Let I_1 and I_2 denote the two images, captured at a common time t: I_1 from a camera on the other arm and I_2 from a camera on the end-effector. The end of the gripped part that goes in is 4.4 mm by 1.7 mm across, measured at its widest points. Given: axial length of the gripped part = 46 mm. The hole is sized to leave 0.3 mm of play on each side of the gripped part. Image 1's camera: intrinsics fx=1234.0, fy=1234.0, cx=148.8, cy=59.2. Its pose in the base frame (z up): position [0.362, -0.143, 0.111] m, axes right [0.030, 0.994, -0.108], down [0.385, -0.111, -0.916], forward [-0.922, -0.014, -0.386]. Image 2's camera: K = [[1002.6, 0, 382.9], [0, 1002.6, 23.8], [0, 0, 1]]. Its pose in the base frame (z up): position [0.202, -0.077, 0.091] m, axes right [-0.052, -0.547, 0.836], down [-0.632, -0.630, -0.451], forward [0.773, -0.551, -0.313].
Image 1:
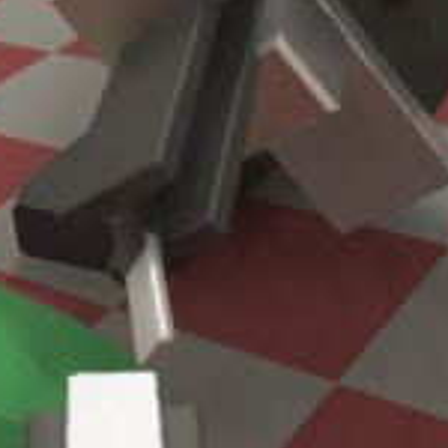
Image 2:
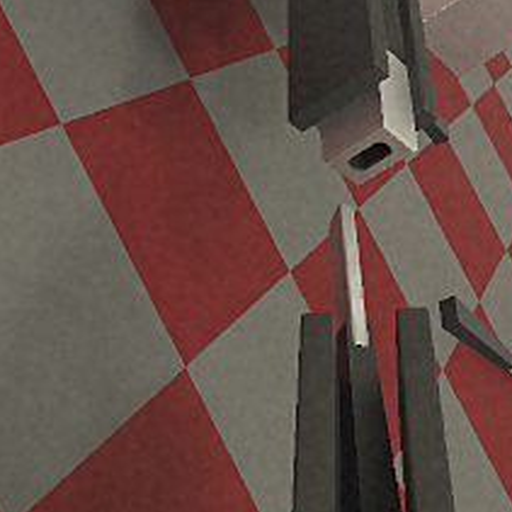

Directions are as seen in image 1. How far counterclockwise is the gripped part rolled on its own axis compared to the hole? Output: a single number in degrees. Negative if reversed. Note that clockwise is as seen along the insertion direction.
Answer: 33

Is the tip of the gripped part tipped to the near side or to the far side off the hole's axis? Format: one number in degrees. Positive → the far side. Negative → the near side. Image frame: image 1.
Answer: 0

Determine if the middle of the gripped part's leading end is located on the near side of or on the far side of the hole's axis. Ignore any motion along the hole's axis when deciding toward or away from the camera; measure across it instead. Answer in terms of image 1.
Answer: Far side

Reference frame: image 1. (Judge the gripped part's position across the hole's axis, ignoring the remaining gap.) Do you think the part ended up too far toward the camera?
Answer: No

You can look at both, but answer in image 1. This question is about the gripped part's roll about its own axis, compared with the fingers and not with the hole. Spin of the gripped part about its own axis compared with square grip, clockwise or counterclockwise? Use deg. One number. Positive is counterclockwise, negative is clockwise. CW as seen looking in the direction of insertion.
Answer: -20
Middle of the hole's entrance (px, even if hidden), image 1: (113, 418)
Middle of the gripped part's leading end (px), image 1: (157, 355)
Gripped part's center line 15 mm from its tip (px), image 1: (142, 261)
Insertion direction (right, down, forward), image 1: [0.04, 0.40, -0.91]
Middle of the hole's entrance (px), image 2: (370, 156)
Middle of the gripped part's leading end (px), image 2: (340, 214)
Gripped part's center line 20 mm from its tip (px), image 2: (357, 387)
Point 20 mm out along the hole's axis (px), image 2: (382, 301)
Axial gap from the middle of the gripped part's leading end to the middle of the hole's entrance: 10 mm
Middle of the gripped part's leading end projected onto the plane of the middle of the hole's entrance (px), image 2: (336, 146)
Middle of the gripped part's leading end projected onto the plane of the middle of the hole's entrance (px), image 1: (163, 433)

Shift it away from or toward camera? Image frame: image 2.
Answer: Away

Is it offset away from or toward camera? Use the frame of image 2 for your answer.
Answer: Toward
